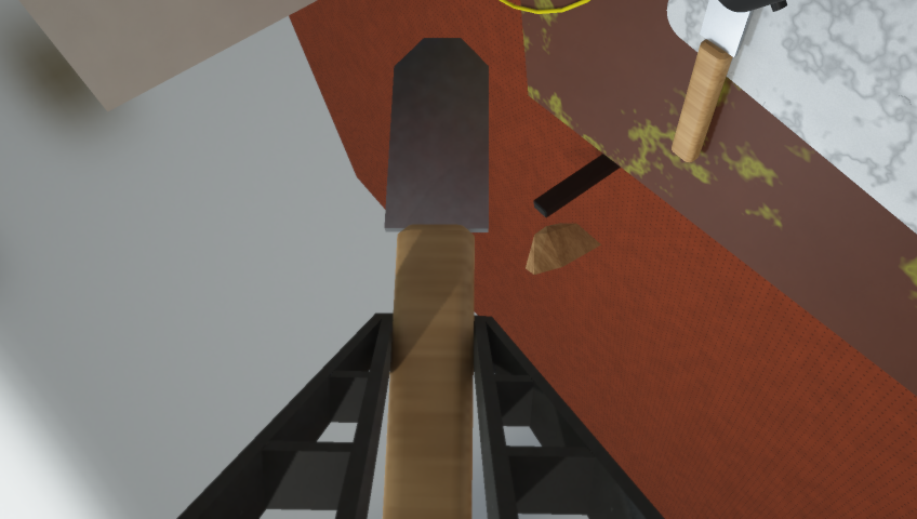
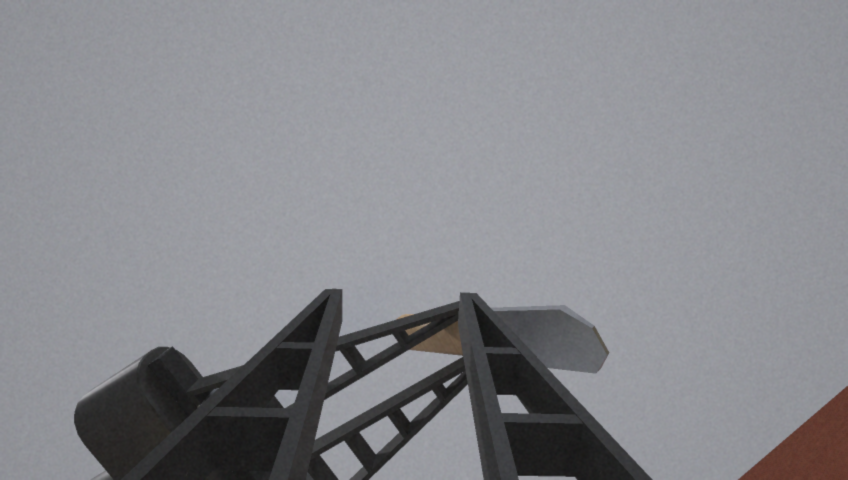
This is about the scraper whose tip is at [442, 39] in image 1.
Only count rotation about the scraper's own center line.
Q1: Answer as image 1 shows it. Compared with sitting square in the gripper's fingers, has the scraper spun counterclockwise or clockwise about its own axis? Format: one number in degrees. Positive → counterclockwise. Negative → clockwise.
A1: 4

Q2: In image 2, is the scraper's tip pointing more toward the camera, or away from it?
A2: Toward
